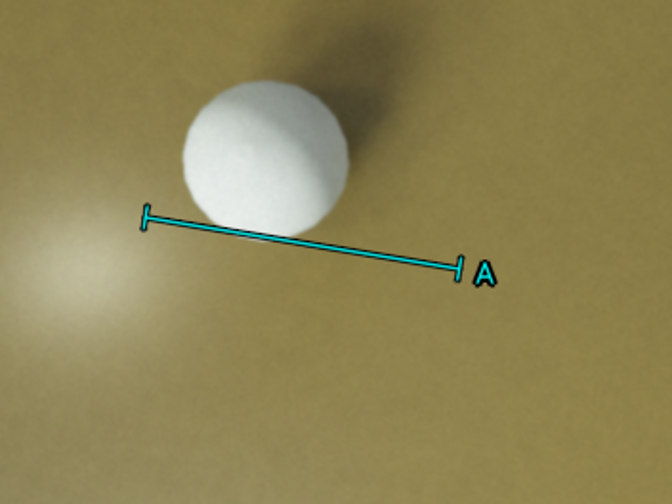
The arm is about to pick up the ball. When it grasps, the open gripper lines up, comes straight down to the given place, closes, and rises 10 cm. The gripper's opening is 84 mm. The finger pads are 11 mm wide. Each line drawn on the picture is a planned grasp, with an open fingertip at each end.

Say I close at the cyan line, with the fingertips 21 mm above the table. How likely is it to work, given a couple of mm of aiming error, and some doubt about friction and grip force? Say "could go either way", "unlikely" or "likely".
unlikely
